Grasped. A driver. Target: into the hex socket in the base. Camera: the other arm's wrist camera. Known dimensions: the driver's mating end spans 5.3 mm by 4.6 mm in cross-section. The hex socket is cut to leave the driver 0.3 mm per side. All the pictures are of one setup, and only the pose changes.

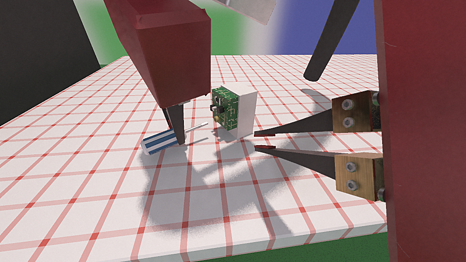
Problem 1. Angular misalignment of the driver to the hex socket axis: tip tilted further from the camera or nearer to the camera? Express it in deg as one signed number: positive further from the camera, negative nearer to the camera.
-4.2

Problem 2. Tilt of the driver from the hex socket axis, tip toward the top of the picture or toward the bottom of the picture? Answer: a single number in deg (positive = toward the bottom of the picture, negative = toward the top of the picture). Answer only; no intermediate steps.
-3.5

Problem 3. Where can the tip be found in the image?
x=207, y=123

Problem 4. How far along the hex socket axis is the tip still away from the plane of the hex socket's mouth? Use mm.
13 mm

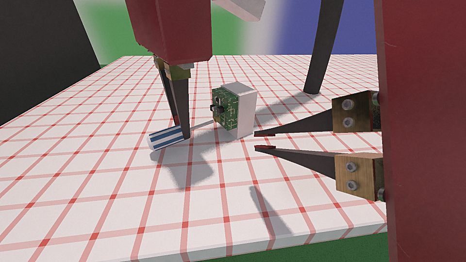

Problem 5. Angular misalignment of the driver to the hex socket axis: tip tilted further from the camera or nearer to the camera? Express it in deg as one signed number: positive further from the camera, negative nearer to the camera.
-7.0

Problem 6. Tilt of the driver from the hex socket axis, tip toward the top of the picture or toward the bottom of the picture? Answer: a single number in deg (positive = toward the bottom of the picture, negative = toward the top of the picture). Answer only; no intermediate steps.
-1.3

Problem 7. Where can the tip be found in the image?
x=213, y=121

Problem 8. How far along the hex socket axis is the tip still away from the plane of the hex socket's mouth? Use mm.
5 mm

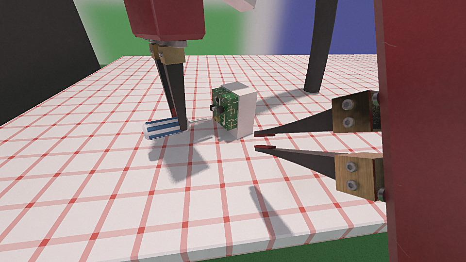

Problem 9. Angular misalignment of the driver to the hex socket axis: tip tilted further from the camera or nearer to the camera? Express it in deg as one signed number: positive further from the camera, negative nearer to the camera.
-2.6

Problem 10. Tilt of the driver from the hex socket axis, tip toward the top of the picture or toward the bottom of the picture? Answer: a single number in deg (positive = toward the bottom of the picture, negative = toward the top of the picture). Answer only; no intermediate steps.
5.5

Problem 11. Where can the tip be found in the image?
x=212, y=118

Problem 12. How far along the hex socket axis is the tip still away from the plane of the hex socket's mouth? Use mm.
6 mm

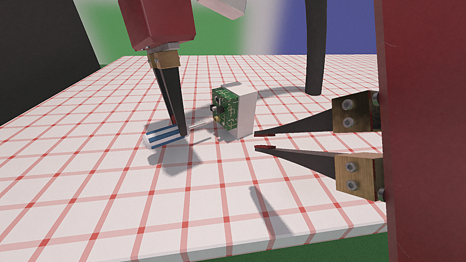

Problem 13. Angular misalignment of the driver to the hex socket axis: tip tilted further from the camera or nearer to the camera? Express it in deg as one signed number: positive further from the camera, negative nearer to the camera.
0.0

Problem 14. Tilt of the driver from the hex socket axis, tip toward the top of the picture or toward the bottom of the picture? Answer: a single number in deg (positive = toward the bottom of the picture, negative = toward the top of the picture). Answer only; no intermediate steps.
-0.1

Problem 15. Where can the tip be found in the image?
x=210, y=121

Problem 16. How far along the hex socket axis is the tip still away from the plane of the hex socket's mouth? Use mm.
8 mm

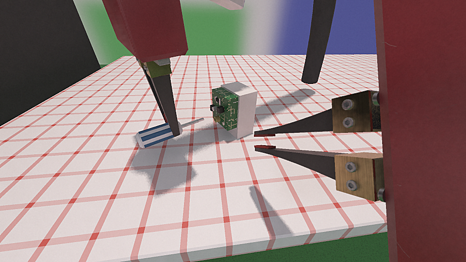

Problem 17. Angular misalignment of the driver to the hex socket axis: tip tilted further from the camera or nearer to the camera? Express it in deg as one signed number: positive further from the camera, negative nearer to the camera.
0.1

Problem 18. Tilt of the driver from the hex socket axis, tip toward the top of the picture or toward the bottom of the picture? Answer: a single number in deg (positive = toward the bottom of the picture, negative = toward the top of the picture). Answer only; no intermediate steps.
-1.6

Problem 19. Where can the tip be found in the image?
x=203, y=118

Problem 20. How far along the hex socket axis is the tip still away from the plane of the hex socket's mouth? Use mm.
15 mm

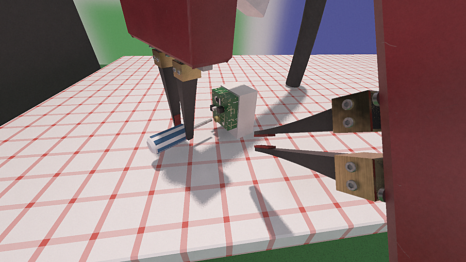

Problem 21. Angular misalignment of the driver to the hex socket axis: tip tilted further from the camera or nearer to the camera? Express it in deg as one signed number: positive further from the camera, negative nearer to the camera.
8.0

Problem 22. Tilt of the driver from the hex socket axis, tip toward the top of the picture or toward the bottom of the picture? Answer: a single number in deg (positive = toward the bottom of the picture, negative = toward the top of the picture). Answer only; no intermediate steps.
-5.2

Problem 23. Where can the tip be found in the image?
x=211, y=119

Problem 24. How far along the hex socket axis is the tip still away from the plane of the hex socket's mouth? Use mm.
6 mm

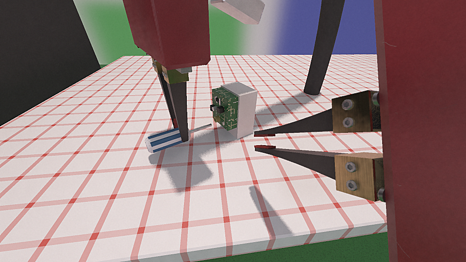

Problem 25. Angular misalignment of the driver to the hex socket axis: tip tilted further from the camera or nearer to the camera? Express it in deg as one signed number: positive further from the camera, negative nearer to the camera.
-0.1

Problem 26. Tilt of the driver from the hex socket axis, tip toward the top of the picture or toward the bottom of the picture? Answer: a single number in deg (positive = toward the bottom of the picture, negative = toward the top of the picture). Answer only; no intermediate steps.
0.3

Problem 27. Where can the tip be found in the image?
x=211, y=124

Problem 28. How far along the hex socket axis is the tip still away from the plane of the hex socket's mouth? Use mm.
7 mm

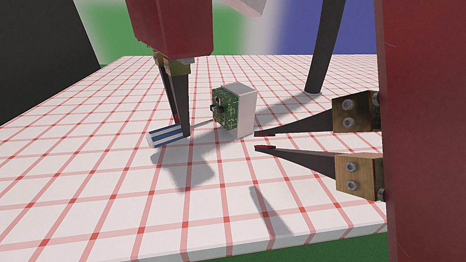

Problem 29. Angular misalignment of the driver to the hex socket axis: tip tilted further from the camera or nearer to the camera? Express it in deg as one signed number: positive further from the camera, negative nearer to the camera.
0.0

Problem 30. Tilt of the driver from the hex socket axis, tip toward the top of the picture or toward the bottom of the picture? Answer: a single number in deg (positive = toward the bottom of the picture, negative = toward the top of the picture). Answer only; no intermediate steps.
0.0

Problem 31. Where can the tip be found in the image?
x=212, y=120

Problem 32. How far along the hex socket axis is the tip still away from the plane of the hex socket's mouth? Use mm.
4 mm
